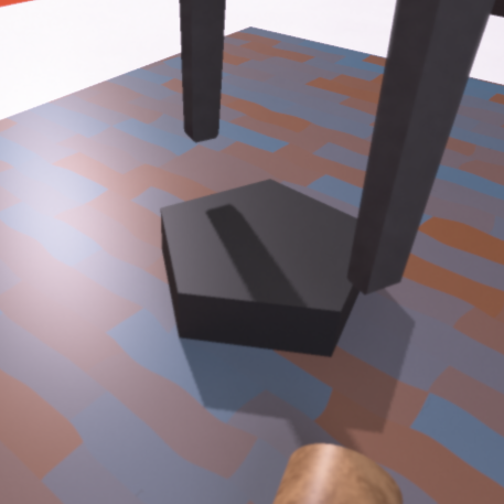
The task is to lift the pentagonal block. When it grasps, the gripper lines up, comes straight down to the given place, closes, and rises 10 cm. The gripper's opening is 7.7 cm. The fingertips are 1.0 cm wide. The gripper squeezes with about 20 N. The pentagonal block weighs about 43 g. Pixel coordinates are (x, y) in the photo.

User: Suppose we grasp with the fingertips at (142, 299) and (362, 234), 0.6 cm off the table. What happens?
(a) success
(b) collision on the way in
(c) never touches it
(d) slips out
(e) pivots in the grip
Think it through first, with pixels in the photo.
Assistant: Way in: clear.
The fingers overlap it by 1.1 cm from their tips.
Width at the pads: 6.1 cm
Once gripped, the pads press on it about 20° from head-on.
Weight: about 43 g
Center of mass: (262, 259), 0.1 cm horizontally from the middle of where it's gripped
The pads can hold that.
Answer: a
